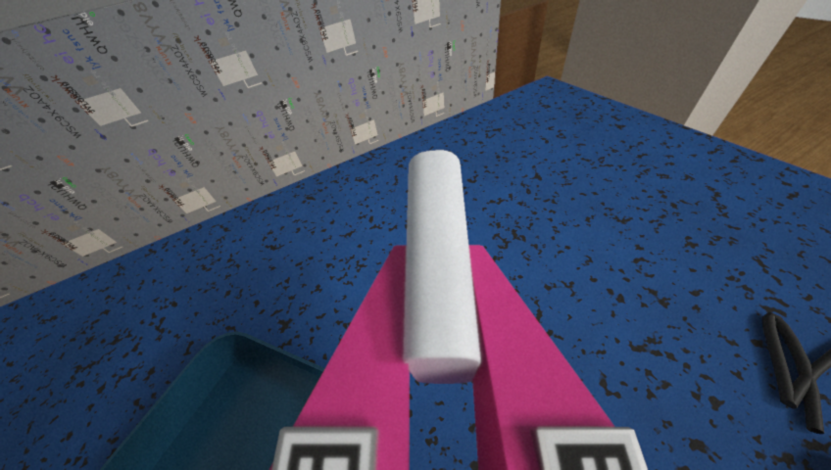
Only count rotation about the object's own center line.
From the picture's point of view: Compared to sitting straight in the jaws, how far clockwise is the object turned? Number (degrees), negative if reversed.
-7
